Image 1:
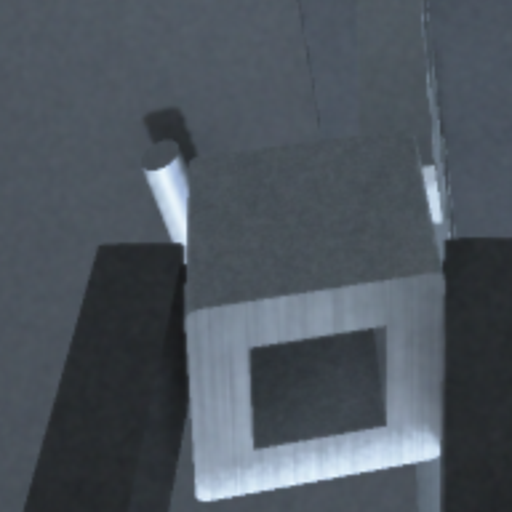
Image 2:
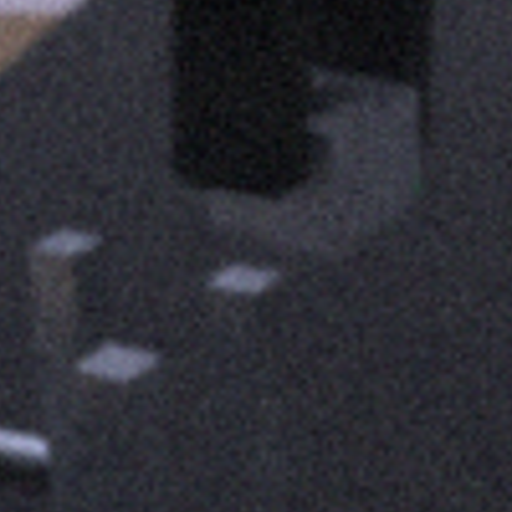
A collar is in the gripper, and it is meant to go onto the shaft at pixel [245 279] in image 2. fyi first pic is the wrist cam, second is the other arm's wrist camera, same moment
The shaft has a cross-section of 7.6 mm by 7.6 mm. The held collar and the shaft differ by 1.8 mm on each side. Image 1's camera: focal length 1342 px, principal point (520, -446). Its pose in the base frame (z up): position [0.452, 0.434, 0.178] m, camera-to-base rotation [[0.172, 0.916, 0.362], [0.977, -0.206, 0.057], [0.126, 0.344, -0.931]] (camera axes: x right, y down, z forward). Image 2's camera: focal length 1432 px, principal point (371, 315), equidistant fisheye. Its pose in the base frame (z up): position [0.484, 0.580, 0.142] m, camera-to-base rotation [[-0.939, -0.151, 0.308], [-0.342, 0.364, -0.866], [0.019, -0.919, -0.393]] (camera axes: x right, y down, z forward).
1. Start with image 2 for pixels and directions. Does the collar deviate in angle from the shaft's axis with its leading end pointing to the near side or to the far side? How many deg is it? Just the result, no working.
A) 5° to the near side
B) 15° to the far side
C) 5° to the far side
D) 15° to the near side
C
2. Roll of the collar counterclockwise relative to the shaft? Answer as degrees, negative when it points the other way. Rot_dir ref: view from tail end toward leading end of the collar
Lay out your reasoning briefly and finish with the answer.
Across its leading end, its midline runs from (252, 198) to (379, 231)
Matched to the shaft, that would run from (247, 201) to (383, 228)
So it's rolled about 7° clockwise
Answer: -7
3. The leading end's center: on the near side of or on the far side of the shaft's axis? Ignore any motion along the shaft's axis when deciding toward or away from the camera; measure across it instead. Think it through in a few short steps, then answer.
Image 2: leading end at (314, 214), shaft at (245, 279)
Image 1: leading end at (305, 229), shaft at (401, 199)
Let g be the gap along the axis, d the offset away from image 2's camera, and s the offset to the right in image 2
s ≈ 9.5 mm
In image 2 it looks 8.7 mm out along the axis: 0.93 g + 0.37 d - 0.01 s = 8.7
In image 1 it looks -9.2 mm across the axis (right is positive): -0.84 d - 0.54 s = -9.2
Solving: g = 7.5 mm, d = 4.8 mm
Answer: far side
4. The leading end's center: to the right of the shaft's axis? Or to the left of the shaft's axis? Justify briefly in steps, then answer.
Leading end at (314, 214), shaft at (245, 279)
Gap along the axis ≈ 7.5 mm
Pushed straight on, it lands at (314, 265)
Its miss has a component of 69.1 px right
Scale that way ≈ 7.3 px/mm
Offset = 69.1 / 7.3 = 9.5 mm
Answer: right
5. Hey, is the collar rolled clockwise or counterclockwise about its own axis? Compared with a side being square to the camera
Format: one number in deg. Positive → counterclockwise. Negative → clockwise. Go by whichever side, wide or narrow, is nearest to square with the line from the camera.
-35
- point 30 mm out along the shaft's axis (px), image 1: (417, 489)
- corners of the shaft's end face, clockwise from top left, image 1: (359, 177), (434, 165), (441, 221), (368, 233)
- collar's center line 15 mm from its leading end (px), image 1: (317, 366)
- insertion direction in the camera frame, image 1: [-0.13, -0.34, 0.93]
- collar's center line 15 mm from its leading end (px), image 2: (311, 111)
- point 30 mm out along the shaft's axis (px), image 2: (242, 62)
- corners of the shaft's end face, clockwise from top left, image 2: (206, 283), (235, 265), (283, 274), (255, 293)
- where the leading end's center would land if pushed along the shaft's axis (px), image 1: (307, 169)
